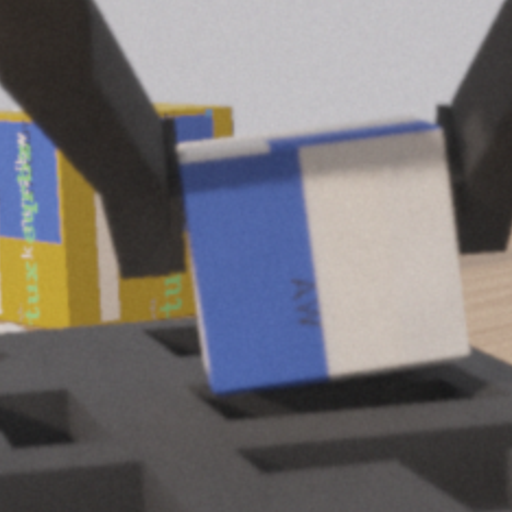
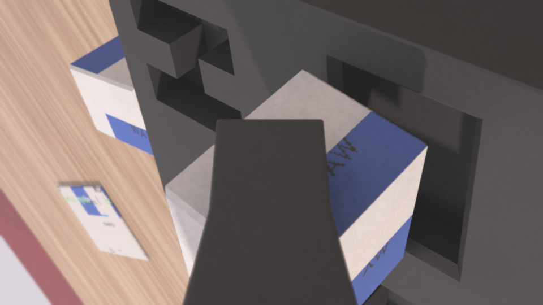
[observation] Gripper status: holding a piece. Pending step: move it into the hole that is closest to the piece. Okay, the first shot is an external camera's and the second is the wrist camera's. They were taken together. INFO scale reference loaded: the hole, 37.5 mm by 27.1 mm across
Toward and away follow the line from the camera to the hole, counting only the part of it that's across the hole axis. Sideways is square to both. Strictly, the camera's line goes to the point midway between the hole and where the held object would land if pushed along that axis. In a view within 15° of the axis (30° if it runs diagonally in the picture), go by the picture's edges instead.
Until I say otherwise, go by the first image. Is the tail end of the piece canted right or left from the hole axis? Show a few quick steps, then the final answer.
Leading end at (334, 364)
30 mm back along its center line: (307, 165)
If it were straight, that would be at (327, 164)
The difference has a component of 19.3 px left
At about 6.88 px/mm, that's 19.3 / 6.88 = 2.8 mm
Its tail end leans asin(2.8 / 30) = 5° that way, so its leading end points right
Answer: Left

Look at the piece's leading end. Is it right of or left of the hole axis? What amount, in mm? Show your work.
Leading end at (334, 364), hole at (346, 390)
Gap along the axis ≈ 2.8 mm
Pushed straight in, it lands at (335, 383)
Its miss has a component of 10.3 px left
Scale that way ≈ 6.83 px/mm
Offset = 10.3 / 6.83 = 1.5 mm
Answer: 1.5 mm left

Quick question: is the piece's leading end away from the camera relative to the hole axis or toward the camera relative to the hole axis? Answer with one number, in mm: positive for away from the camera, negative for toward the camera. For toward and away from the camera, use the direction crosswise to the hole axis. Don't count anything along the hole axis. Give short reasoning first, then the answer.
The first image: leading end at (334, 364), hole at (346, 390)
The second image: leading end at (359, 167), hole at (395, 173)
Let g be the gap along the axis, d the offset away from the first image's camera, and s the offset to the right in the first image
s ≈ -1.5 mm
In the first image it looks 3.9 mm out along the axis: 0.98 g + 0.18 d = 3.9
In the second image it looks -5.6 mm across the axis (down is positive): -0.97 d - 0.26 s = -5.6
Solving: g = 2.8 mm, d = 6.2 mm
Answer: 6.2

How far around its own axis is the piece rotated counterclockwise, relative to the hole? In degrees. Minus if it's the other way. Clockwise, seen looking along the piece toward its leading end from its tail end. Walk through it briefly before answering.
Across its leading end, its midline runs from (216, 382) to (450, 347)
Matched to the hole, that would run from (219, 385) to (446, 344)
So it's rolled about 9° clockwise
Answer: -9
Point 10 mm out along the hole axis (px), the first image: (343, 323)
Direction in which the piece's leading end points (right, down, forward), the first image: [0.11, 0.98, 0.16]
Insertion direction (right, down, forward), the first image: [0.02, 0.99, 0.14]
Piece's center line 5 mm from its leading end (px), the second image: (342, 183)
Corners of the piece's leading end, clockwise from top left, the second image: (309, 72), (425, 142), (402, 249), (309, 185)
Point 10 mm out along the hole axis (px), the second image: (363, 204)
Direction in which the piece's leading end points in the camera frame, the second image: [0.67, -0.60, 0.43]
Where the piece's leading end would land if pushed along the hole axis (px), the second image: (368, 158)
